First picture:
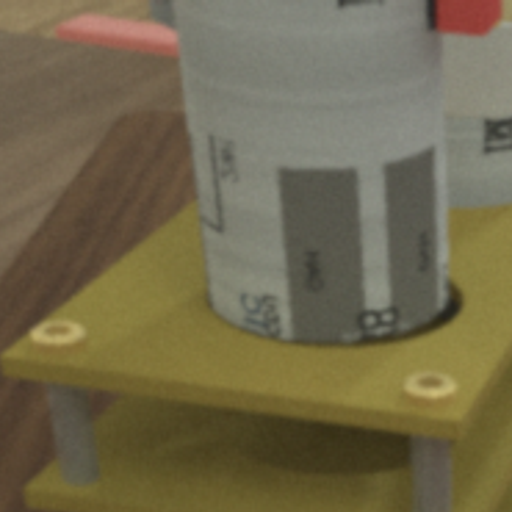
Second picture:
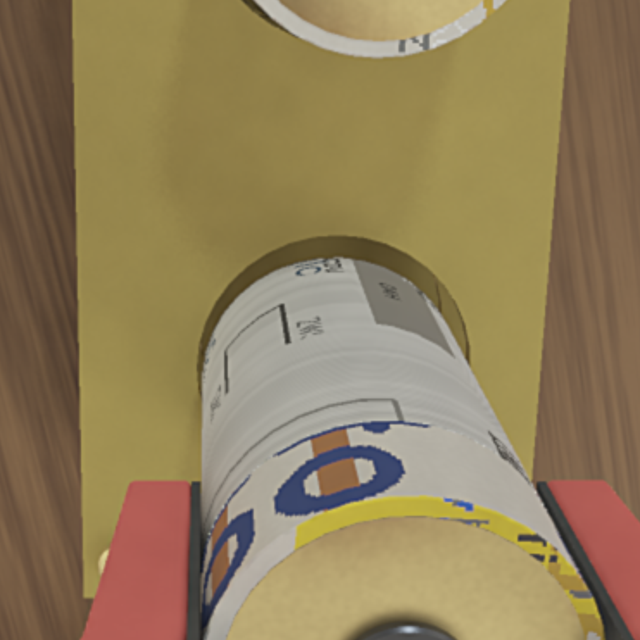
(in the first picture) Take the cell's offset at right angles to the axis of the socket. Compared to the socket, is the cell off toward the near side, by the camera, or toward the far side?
Toward the near side, 0.9 mm.
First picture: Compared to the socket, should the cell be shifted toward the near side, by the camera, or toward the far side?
Toward the far side, 0.9 mm.
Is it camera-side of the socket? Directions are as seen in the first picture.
Yes.
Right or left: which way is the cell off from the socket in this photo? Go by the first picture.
It's off to the left.
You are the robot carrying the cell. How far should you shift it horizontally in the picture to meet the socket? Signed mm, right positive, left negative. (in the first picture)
+0.9 mm
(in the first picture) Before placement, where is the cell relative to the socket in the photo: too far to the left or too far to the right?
It's too far to the left.
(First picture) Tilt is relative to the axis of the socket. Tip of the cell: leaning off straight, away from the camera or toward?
Away
